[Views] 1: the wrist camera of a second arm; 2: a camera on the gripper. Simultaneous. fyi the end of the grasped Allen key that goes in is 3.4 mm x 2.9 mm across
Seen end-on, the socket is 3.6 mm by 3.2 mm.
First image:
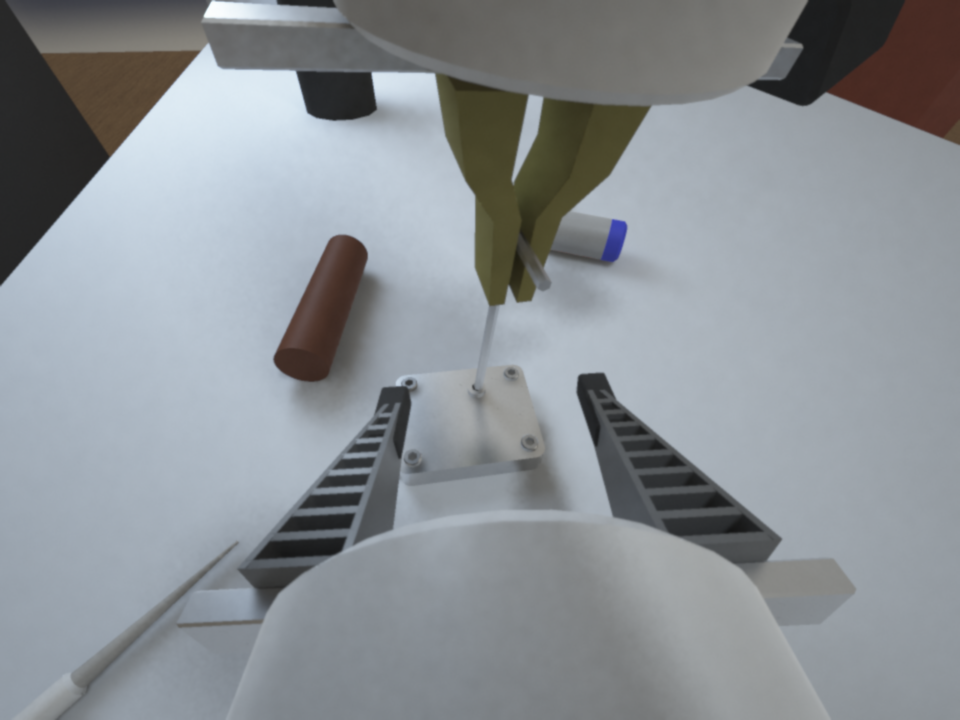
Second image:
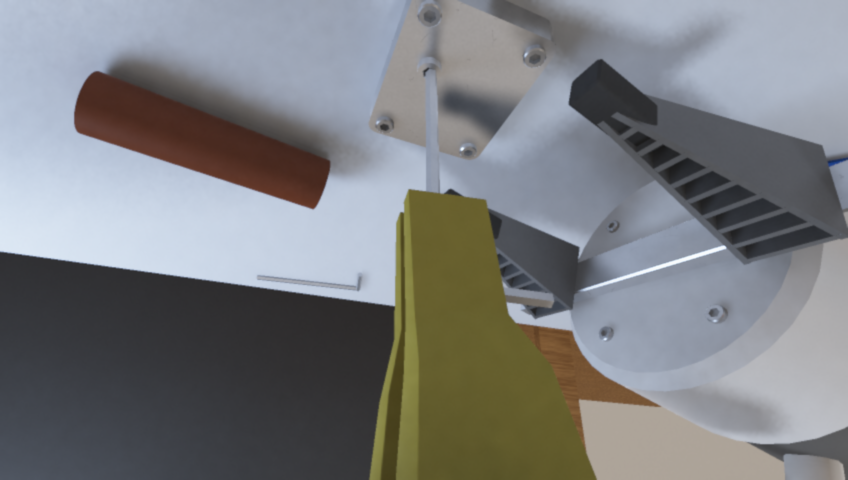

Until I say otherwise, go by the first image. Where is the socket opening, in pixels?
[476, 386]
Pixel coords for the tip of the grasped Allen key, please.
[478, 387]
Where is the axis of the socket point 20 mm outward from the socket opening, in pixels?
[478, 354]
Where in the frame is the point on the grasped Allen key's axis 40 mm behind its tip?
[492, 313]
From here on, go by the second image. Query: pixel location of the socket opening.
[429, 73]
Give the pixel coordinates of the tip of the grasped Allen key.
[431, 73]
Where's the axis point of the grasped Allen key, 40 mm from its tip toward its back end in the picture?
[432, 170]
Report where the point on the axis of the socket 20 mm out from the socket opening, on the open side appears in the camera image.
[426, 121]
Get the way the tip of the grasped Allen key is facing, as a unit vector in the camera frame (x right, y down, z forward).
[0.00, -0.82, 0.57]
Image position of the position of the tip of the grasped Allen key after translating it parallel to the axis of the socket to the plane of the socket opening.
[431, 72]
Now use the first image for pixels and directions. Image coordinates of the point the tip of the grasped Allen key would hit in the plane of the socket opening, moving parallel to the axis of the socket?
[478, 387]
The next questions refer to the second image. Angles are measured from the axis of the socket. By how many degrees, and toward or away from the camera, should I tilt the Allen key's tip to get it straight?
5 degrees, toward the camera.
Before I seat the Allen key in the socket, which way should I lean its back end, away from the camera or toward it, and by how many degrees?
Away from the camera, by 5 degrees.
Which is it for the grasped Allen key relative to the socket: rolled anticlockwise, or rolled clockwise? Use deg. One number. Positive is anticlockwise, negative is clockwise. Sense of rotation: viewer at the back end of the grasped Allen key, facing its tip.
+6
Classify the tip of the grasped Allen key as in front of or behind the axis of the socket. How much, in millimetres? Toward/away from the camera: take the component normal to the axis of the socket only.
0 mm
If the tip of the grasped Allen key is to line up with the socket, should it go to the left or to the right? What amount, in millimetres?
left, 1 mm
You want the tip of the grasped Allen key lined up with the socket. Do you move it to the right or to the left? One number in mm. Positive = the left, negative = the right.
+1
